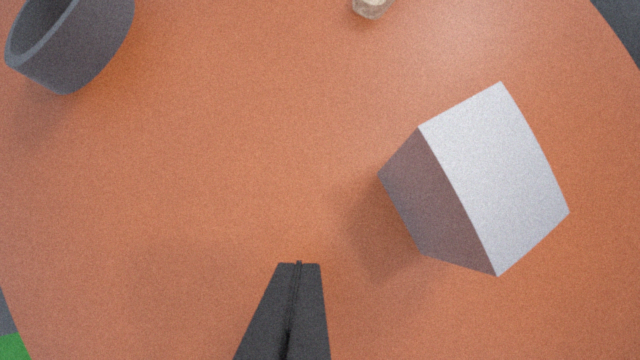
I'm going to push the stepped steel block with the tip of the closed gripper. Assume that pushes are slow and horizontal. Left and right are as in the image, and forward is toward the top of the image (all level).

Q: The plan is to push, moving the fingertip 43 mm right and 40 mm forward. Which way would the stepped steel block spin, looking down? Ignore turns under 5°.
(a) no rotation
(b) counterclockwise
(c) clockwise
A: c
